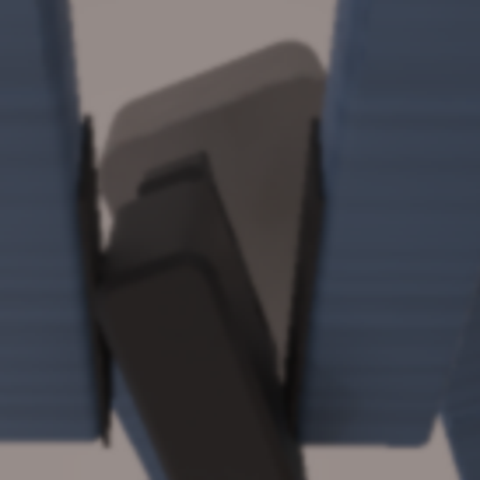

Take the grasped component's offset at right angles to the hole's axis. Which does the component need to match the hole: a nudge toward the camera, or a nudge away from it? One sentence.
It needs a nudge away from the camera.
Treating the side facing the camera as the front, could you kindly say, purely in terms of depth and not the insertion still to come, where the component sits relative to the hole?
In front of it
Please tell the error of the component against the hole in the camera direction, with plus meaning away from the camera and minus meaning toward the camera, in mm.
-6 mm
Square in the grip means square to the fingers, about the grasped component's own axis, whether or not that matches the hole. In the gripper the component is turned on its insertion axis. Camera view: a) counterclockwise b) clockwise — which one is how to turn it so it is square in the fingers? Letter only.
b
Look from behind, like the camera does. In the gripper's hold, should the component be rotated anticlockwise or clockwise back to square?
It should be rotated clockwise by 21 degrees.
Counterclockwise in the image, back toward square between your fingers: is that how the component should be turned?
No
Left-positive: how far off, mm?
1 mm
